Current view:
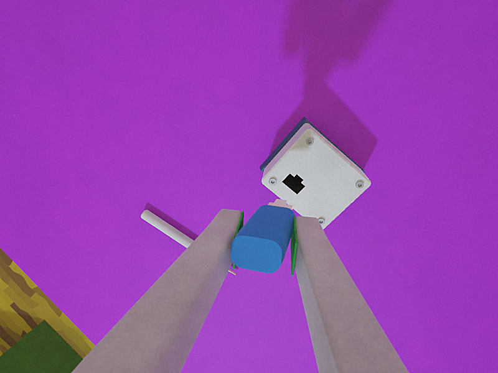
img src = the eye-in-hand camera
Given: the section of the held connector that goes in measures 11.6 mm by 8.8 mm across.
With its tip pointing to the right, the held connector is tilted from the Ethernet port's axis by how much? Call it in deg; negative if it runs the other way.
7.4

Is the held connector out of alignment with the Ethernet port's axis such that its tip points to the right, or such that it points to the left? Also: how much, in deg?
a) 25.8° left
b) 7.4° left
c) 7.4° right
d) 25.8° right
c

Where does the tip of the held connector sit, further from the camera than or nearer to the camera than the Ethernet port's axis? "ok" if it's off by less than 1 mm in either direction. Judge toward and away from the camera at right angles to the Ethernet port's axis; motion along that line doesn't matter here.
Further

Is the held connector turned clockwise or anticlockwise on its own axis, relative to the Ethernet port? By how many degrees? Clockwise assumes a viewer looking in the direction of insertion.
36.1° anticlockwise

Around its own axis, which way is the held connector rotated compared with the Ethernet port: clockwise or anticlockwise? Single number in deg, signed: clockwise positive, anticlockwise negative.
-36.1

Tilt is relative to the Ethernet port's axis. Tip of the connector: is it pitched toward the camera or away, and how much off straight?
Away, 8.2°

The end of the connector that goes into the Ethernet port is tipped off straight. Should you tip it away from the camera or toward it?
toward

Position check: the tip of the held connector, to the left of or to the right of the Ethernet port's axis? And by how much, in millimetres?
7.1 mm left

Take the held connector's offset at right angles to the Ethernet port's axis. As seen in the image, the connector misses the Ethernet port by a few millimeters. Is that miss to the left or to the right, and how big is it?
To the left, 7.1 mm

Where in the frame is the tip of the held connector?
(280, 210)

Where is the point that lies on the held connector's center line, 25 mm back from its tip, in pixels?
(271, 225)

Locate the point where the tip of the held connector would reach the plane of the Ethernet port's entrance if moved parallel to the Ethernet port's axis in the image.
(281, 189)
